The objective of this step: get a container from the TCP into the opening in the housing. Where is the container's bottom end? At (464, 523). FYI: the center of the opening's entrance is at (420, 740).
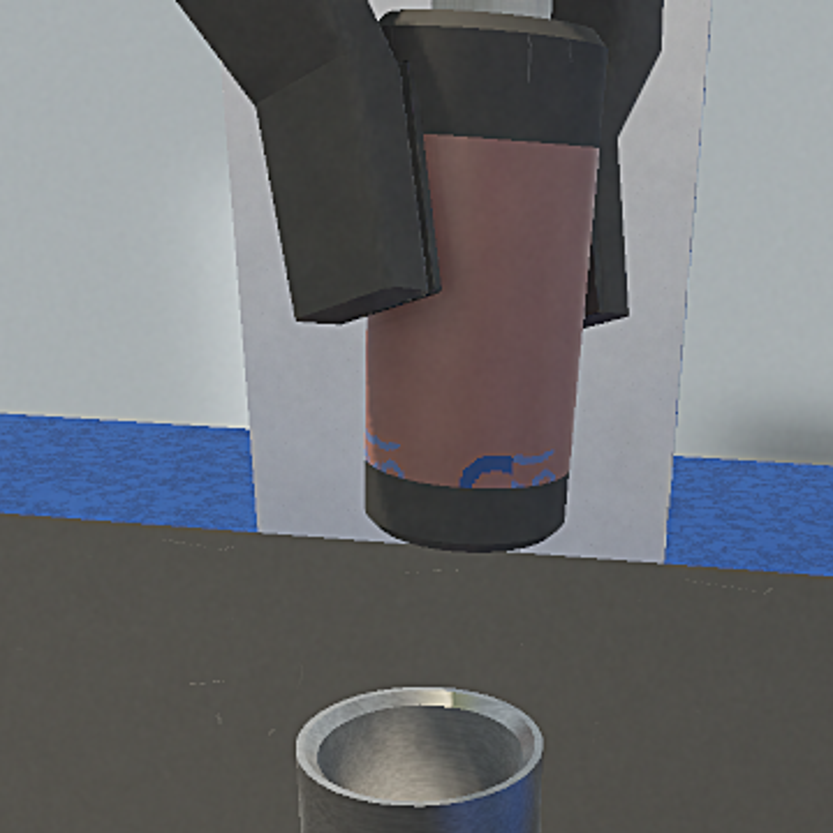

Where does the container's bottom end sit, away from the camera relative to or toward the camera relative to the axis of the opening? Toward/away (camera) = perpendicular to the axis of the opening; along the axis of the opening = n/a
away
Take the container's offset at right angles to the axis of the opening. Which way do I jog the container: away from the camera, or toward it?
toward
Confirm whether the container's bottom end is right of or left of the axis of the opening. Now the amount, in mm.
right, 7 mm
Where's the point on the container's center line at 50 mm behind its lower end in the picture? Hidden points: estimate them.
(481, 191)
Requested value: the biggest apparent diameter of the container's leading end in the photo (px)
174 px
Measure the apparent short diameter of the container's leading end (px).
53 px
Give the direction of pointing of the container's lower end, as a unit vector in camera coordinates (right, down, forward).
[-0.07, 0.90, 0.43]
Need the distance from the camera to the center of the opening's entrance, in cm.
18.3 cm
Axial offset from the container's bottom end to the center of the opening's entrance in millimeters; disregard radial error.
32 mm
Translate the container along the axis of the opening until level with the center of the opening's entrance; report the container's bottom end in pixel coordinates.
(463, 698)
